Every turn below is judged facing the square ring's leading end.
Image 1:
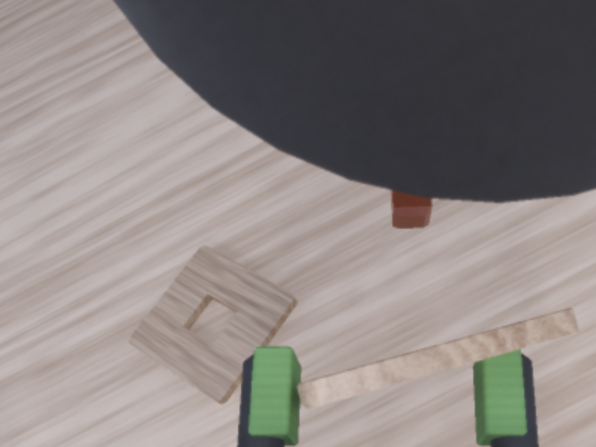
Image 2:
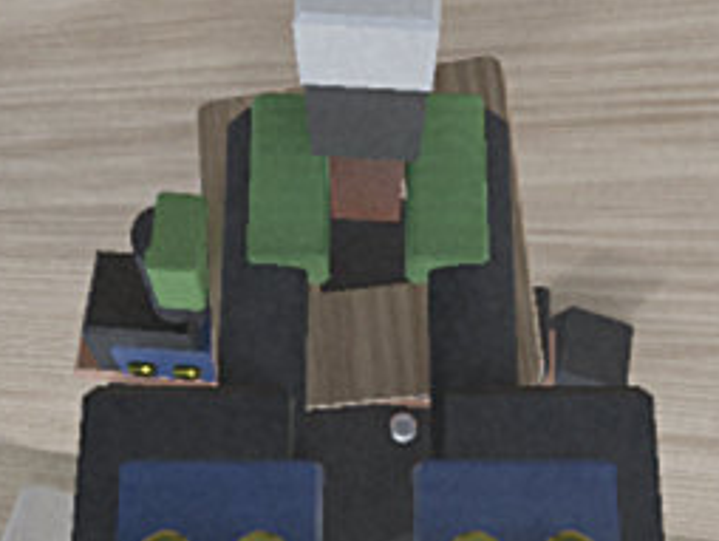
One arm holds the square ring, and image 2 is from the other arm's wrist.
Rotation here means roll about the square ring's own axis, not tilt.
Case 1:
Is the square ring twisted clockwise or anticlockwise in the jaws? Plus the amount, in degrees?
anticlockwise, 10.8°
